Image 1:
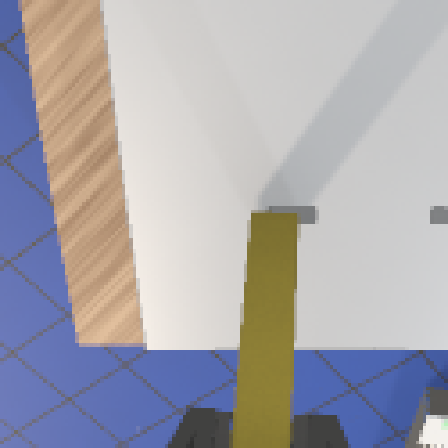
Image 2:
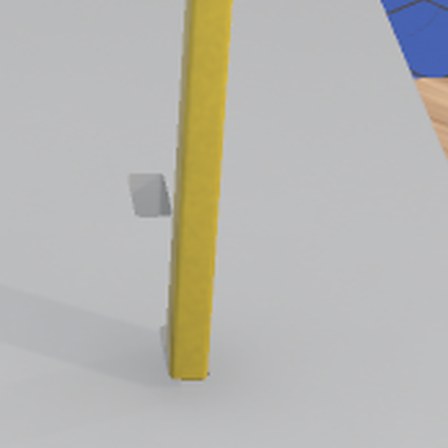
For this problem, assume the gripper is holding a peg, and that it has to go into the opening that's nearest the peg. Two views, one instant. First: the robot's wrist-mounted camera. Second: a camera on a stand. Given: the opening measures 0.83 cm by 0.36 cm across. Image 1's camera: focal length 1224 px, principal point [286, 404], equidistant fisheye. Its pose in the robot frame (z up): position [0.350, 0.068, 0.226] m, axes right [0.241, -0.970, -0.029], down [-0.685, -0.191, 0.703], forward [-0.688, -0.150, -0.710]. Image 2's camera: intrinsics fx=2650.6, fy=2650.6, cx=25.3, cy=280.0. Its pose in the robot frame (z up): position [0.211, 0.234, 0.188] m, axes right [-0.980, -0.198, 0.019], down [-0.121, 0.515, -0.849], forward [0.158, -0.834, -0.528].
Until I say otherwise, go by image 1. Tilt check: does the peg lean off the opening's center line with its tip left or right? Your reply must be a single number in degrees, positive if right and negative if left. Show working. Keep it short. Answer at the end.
Tip at [274, 219]
30 mm back along its center line: [267, 341]
If it were straight, that would be at [267, 341]
The difference has a component of 0.0 px right
At about 6.84 px/mm, that's 0.0 / 6.84 = 0.0 mm
Its back end leans asin(0.0 / 30) = 0° that way
Final answer: 0
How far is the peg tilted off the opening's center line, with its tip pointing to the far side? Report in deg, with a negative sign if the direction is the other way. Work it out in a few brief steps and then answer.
If it were straight, the peg would be seen about 36° from end-on
It's seen about 36° from end-on
Its back end leans 36 - 36 = 0°
Final answer: 0
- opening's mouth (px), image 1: [291, 215]
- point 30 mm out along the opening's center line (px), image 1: [286, 336]
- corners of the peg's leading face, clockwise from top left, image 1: [250, 209], [299, 212], [298, 228], [250, 225]
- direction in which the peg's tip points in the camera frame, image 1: [0.03, -0.70, 0.71]
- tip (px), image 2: [186, 355]
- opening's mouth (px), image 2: [183, 350]
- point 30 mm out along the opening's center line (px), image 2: [202, 40]
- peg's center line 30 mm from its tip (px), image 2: [205, 41]
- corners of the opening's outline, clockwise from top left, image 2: [157, 325], [198, 324], [210, 377], [168, 378]
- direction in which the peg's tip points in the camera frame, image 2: [-0.02, 0.85, 0.53]
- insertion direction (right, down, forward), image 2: [-0.02, 0.85, 0.53]
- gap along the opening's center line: 1.4 mm
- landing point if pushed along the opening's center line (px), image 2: [185, 369]
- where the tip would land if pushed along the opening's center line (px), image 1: [274, 214]
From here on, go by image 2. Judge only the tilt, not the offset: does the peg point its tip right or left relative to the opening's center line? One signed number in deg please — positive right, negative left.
0
